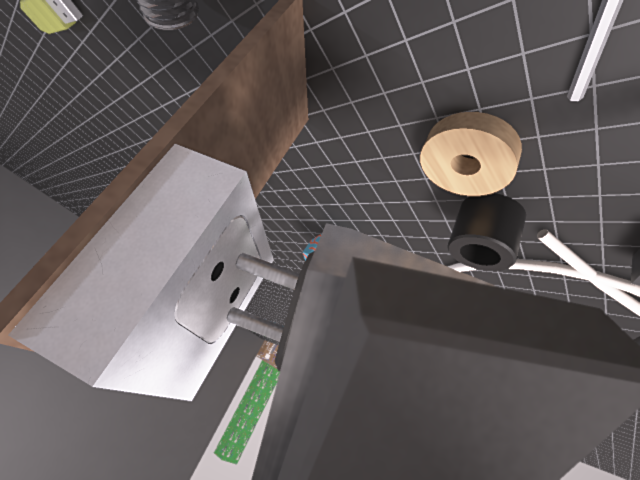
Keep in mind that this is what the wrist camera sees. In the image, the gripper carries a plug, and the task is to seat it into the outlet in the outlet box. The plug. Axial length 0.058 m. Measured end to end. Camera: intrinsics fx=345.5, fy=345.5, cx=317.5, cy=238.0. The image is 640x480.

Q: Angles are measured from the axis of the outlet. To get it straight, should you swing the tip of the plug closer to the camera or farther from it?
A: farther
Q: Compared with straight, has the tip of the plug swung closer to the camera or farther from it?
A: closer
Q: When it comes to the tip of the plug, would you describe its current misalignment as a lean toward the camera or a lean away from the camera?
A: Toward
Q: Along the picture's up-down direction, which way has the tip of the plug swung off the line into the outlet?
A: Downward
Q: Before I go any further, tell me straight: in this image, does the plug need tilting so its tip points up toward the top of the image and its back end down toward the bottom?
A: Yes
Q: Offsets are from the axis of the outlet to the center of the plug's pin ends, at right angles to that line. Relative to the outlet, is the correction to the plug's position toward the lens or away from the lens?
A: Away from the lens
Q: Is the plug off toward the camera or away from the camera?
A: toward the camera
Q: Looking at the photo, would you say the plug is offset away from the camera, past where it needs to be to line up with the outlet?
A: No
